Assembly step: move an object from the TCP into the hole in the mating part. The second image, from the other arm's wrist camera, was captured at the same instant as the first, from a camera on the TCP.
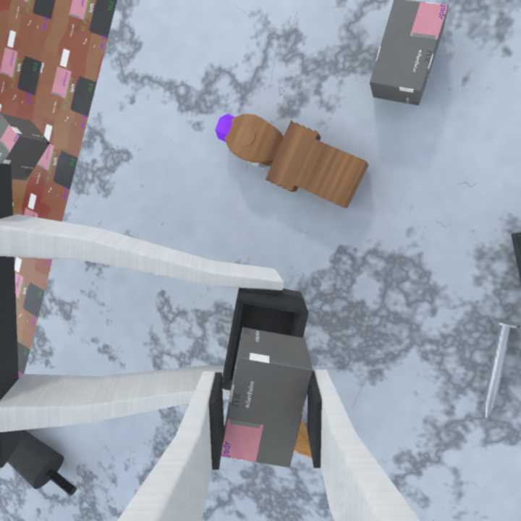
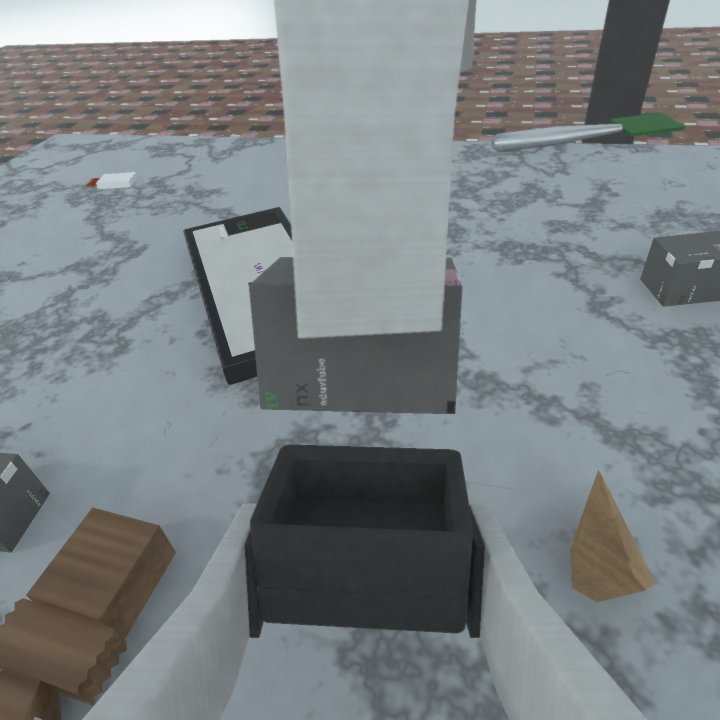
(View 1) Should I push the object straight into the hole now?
Yes. It's lined up and straight, so guide it straight in.
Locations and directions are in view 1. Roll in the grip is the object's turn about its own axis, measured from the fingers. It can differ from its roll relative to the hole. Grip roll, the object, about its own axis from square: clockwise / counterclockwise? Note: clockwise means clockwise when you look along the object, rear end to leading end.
Clockwise
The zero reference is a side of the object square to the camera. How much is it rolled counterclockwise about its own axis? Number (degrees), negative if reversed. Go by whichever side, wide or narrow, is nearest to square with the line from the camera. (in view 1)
-11
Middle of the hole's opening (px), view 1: x=263, y=349
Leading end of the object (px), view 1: x=264, y=376
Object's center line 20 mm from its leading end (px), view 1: x=265, y=409
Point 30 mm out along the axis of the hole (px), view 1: x=264, y=388
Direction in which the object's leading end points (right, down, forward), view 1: [0.00, -0.21, 0.98]
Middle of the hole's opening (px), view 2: x=365, y=484
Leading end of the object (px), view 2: x=361, y=385
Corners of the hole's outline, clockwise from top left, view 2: x=292, y=451, x=446, y=456, x=454, y=524, x=268, y=517
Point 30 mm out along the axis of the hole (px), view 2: x=363, y=348
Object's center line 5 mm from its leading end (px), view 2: x=361, y=361
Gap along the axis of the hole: 22.3 mm
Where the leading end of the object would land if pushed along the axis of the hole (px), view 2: x=363, y=483
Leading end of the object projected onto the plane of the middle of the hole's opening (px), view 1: x=264, y=349
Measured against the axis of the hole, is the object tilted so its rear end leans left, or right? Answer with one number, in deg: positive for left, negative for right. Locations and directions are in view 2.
0
